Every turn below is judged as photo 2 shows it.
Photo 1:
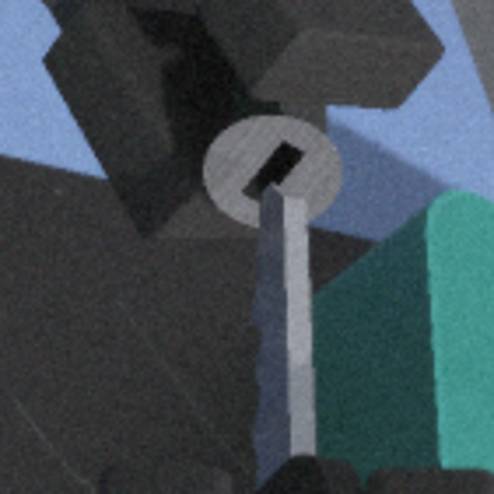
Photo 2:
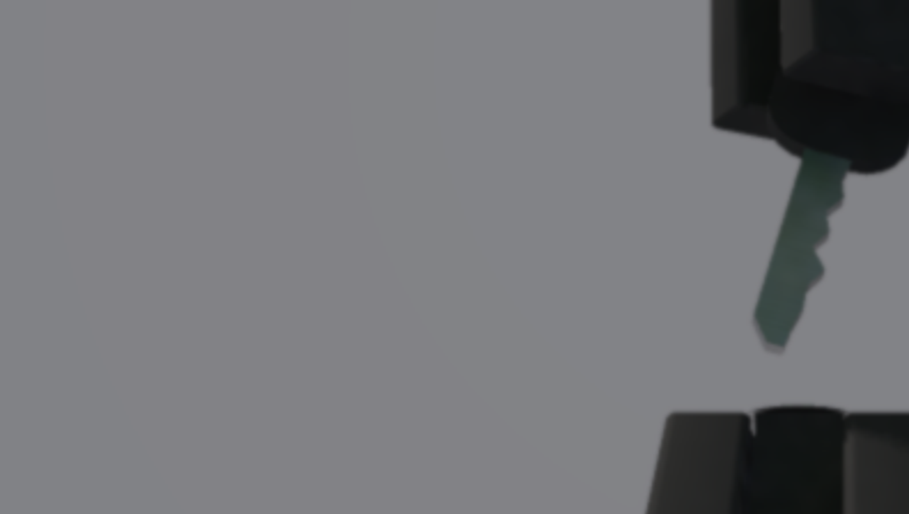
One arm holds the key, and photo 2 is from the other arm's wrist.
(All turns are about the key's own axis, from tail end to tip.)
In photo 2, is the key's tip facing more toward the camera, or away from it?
toward

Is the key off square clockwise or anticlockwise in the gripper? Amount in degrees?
anticlockwise, 28.3°

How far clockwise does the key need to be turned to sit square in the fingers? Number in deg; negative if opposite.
+28.3
